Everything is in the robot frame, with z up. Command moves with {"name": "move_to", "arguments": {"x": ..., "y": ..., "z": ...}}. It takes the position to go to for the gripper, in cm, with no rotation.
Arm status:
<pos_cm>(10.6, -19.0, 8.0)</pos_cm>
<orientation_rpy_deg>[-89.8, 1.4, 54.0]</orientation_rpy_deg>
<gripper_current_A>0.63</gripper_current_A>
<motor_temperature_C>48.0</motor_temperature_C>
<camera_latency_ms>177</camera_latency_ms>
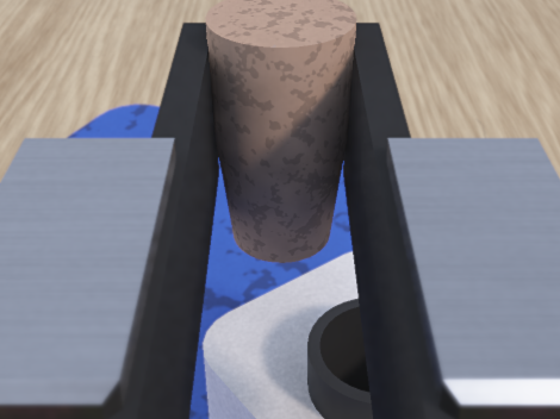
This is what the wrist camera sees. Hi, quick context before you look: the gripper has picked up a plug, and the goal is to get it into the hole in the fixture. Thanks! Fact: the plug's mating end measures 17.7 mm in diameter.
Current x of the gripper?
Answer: 10.6
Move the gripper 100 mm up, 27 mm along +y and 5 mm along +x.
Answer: {"name": "move_to", "arguments": {"x": 11.1, "y": -16.3, "z": 18.0}}
